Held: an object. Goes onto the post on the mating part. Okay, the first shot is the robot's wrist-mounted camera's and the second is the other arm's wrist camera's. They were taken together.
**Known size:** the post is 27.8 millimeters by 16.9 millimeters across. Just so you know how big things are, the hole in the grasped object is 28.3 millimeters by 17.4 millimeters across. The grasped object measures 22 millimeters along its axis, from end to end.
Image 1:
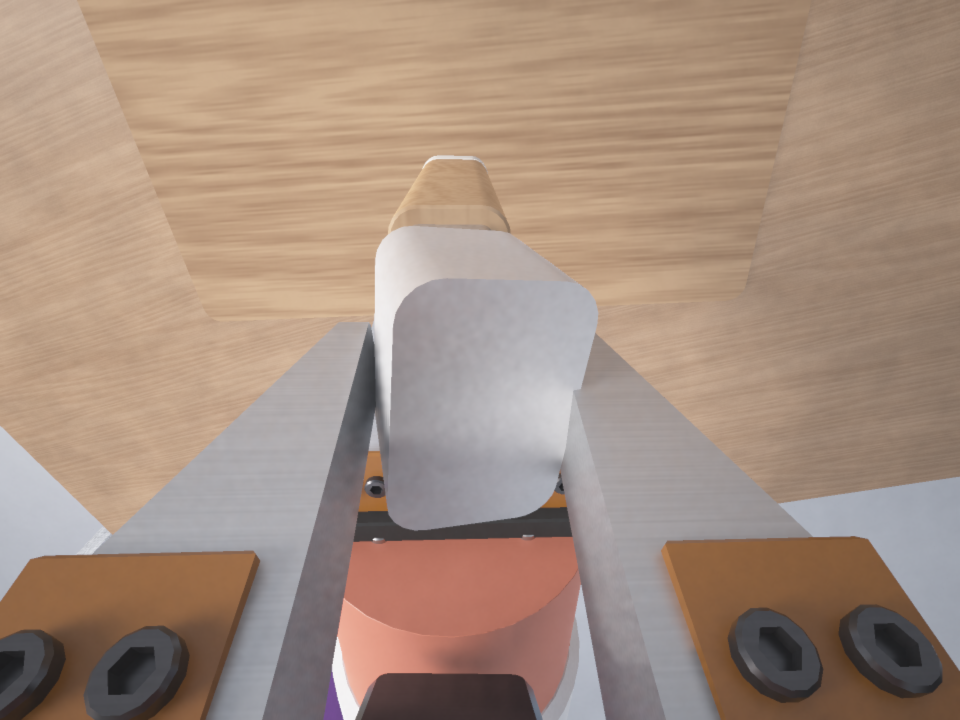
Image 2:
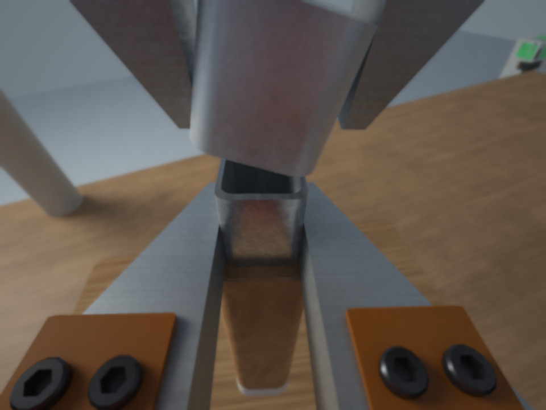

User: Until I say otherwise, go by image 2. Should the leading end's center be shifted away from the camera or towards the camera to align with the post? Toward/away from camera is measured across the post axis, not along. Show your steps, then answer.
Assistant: Image 2: leading end at (261,124), post at (261,157)
Image 1: leading end at (447,336), post at (448,336)
Let g be the gap along the axis, d the offset away from image 2's camera, and s the offset to the right in image 2
s ≈ 0.0 mm
In image 2 it looks 6.6 mm out along the axis: 0.85 g + 0.52 d = 6.6
In image 1 it looks 0.1 mm out along the axis: 0.44 g - 0.9 d - 0.06 s = 0.1
Solving: g = 6.0 mm, d = 2.8 mm
Final answer: towards
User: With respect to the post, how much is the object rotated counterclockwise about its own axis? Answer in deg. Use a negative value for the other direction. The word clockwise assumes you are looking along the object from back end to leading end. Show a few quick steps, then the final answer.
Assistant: Across its leading end, its midline runs from (208,109) to (311,138)
Matched to the post, that would run from (207,111) to (310,135)
So it's rolled about 6° clockwise
Final answer: -6
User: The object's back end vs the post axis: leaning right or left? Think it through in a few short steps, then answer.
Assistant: Leading end at (261,124)
10 mm back along its center line: (273,73)
If it were straight, that would be at (260,71)
The difference has a component of 13.0 px right
At about 5.55 px/mm, that's 13.0 / 5.55 = 2.3 mm
Its back end leans asin(2.3 / 10) = 13° that way, so its leading end points left
Final answer: right
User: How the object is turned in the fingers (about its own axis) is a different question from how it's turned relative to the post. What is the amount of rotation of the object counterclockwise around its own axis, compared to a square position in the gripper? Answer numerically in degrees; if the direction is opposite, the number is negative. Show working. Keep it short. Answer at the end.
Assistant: Across its leading end, its midline runs from (208,109) to (311,138)
Square in the fingers, that would run from (207,111) to (310,135)
So it's rolled about 6° clockwise
Final answer: -6
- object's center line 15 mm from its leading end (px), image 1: (472,388)
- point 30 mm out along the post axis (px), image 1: (442,456)
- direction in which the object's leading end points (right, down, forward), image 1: [-0.27, -0.47, 0.84]
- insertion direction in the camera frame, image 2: [-0.02, 0.74, 0.67]
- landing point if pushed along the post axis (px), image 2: (261,150)
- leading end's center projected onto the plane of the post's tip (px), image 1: (448,320)
